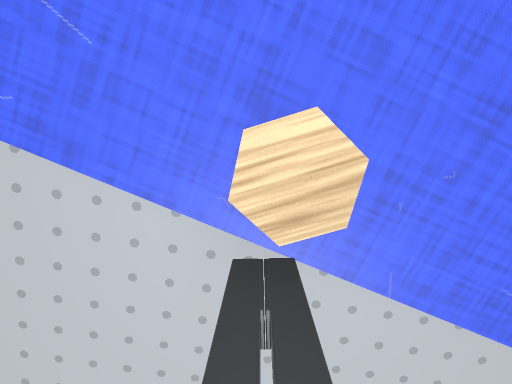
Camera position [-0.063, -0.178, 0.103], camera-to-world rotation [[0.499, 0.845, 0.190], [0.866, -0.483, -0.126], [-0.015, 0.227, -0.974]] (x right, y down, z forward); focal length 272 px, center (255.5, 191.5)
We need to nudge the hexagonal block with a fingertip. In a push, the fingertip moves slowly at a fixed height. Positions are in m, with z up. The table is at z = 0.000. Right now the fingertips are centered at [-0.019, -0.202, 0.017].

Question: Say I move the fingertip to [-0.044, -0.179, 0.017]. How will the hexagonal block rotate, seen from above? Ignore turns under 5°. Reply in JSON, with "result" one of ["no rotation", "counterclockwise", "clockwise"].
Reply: {"result": "no rotation"}
